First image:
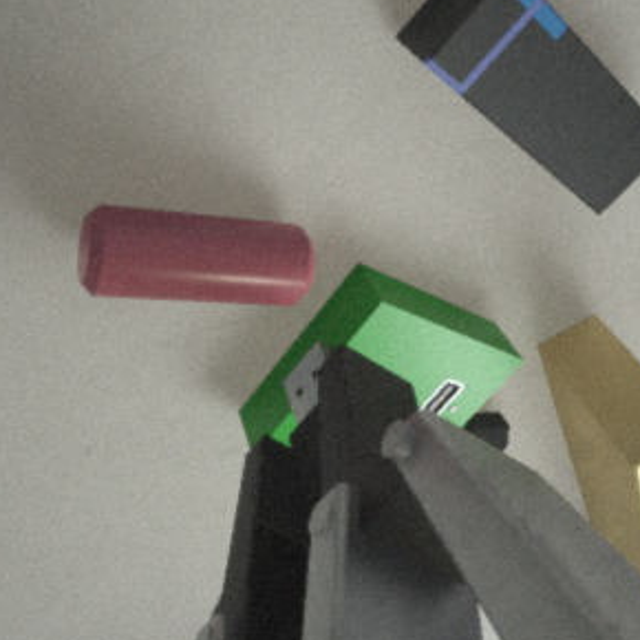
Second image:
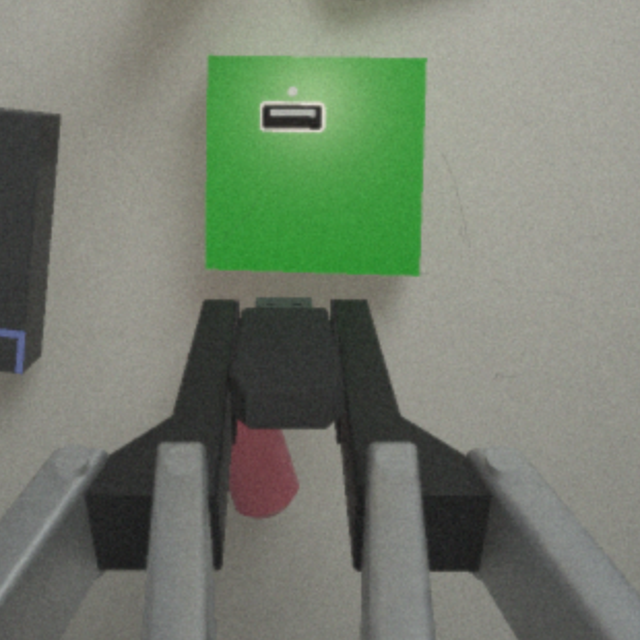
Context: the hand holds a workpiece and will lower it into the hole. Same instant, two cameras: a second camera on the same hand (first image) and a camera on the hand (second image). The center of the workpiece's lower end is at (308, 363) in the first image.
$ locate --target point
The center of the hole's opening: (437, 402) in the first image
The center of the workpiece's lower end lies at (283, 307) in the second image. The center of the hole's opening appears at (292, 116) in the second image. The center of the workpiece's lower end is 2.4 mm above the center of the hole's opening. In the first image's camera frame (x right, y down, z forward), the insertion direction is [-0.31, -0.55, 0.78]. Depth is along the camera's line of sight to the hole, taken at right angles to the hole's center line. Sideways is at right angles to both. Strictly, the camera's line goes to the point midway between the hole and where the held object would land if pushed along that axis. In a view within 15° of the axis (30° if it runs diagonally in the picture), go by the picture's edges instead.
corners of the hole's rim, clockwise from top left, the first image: (447, 381), (462, 386), (427, 423), (412, 419)
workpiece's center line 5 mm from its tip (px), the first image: (315, 383)
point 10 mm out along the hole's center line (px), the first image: (457, 436)
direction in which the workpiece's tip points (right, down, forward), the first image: [-0.28, -0.59, 0.76]
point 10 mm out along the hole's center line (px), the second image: (290, 118)
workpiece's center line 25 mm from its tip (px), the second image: (285, 348)
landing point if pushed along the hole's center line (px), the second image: (284, 303)
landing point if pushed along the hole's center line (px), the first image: (304, 355)
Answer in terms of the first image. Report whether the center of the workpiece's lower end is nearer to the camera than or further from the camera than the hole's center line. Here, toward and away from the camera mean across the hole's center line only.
nearer
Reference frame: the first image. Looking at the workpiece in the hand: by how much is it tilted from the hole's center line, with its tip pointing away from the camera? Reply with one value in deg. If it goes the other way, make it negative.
-2
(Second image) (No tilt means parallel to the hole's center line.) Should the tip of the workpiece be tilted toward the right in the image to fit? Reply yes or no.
yes
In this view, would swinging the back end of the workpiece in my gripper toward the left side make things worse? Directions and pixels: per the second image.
No
